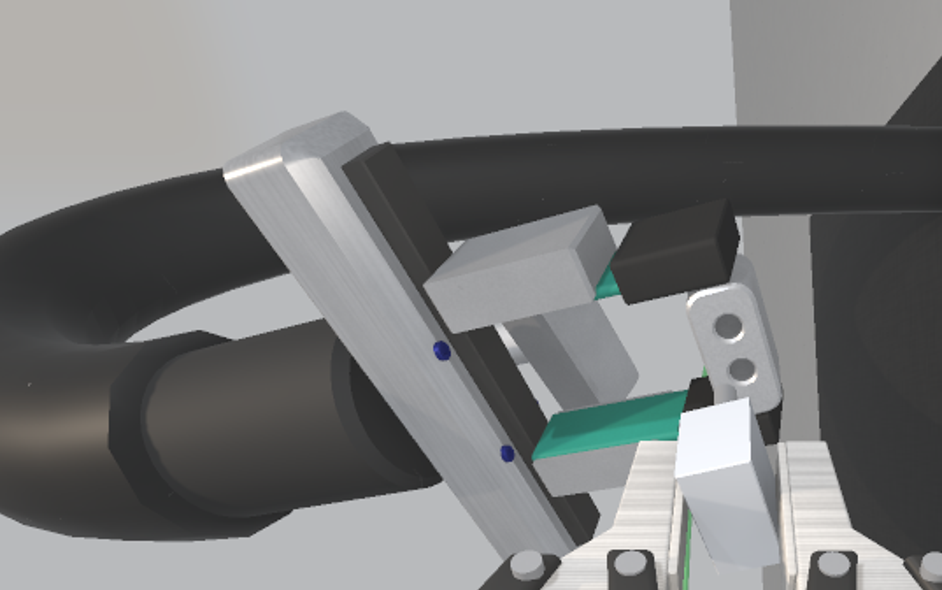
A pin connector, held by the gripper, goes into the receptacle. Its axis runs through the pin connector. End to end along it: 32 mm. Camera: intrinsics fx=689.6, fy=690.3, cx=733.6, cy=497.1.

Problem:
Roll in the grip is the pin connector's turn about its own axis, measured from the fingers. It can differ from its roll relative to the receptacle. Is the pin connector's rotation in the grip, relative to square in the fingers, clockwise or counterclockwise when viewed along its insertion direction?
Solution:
Counterclockwise
